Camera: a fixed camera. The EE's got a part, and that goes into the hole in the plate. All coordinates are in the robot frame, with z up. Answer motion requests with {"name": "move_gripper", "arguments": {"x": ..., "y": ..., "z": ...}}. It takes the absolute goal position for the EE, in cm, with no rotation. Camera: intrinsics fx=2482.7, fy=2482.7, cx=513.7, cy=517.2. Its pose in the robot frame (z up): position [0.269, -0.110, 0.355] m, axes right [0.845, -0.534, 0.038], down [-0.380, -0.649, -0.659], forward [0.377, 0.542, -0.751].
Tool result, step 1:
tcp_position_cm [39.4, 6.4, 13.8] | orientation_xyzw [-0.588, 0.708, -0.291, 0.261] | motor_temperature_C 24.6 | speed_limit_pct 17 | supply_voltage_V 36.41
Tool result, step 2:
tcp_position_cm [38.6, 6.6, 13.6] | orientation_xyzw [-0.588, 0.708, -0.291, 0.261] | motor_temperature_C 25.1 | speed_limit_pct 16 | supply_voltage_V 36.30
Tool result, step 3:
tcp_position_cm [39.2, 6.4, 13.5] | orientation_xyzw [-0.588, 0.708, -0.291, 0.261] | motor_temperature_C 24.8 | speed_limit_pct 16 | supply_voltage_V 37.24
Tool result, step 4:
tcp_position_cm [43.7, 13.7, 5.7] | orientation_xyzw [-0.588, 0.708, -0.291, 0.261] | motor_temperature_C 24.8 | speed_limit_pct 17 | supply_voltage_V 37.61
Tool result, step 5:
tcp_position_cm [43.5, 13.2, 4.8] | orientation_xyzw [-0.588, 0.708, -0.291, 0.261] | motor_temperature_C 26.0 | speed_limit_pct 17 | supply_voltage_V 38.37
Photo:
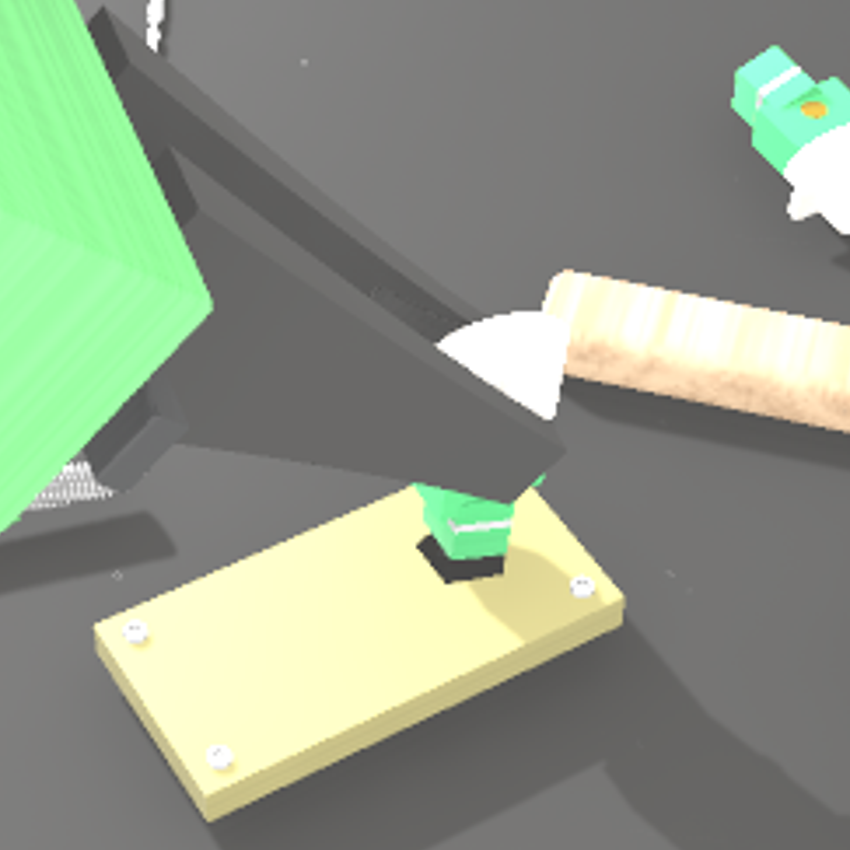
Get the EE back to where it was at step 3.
{"name": "move_gripper", "arguments": {"x": 39.2, "y": 6.4, "z": 13.5}}
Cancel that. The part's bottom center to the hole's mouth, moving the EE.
{"name": "move_gripper", "arguments": {"x": 43.4, "y": 13.2, "z": 4.3}}
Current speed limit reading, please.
17%
